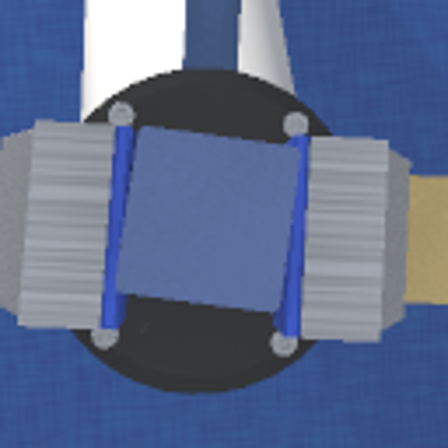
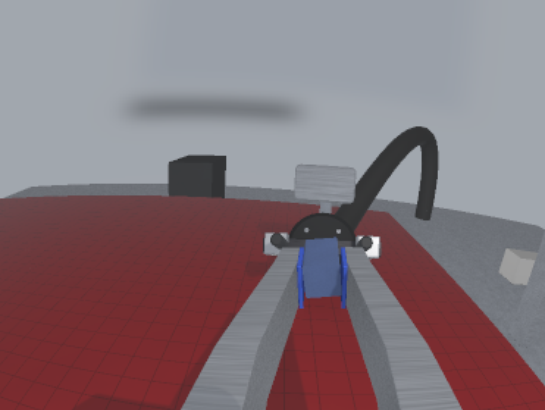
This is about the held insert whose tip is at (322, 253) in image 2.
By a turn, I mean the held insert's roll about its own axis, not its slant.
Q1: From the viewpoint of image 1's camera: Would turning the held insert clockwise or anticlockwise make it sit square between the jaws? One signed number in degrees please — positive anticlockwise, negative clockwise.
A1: 4.7

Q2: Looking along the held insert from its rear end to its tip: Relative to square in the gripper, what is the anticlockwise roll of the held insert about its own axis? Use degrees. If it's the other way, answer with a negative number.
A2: 4.7

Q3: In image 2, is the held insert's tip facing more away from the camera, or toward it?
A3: away

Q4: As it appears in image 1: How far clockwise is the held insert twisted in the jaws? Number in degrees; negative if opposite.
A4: 4.7

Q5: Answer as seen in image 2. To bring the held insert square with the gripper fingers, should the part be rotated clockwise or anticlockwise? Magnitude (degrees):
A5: clockwise, 4.7 degrees
